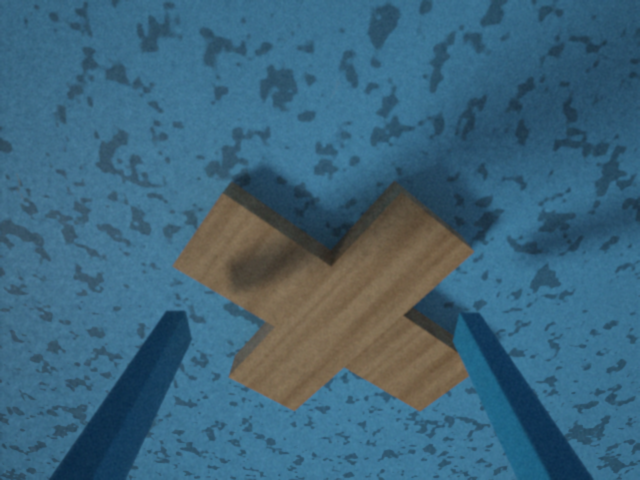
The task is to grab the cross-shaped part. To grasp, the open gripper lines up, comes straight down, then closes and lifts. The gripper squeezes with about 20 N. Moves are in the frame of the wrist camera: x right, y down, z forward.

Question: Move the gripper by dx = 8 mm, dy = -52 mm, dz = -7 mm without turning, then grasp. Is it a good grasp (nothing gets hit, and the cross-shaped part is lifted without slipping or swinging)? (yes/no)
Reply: no

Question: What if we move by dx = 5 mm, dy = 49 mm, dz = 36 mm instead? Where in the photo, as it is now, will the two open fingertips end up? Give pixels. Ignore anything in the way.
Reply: (236, 431) and (432, 433)

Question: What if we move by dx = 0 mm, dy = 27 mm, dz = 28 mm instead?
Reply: (218, 380) and (425, 381)
